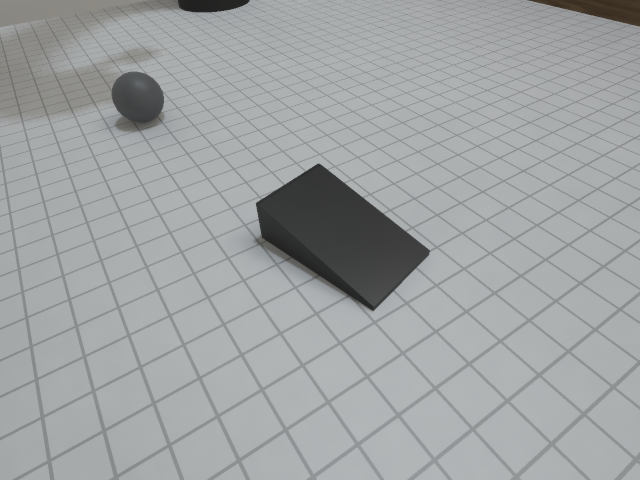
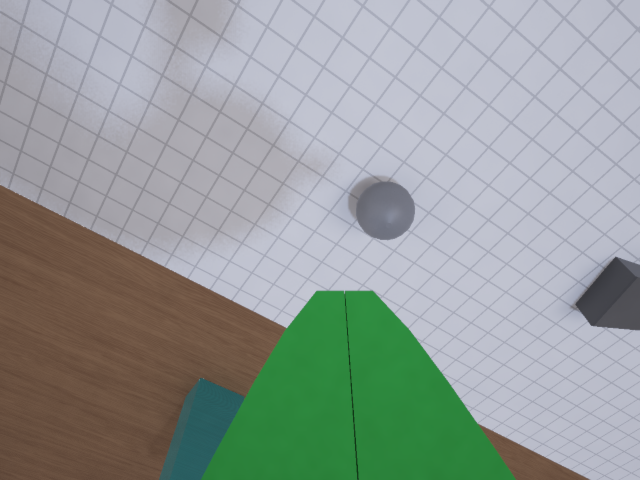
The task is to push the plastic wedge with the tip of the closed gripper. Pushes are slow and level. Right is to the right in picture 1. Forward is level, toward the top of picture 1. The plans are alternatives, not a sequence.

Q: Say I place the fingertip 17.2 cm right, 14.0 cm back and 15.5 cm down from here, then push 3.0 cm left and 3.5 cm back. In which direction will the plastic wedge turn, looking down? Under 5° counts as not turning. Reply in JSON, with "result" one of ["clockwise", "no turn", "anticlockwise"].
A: {"result": "anticlockwise"}

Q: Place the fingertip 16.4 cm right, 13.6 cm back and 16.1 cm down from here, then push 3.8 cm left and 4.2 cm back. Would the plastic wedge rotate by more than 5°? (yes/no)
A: yes

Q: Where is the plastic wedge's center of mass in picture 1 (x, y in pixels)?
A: (328, 226)
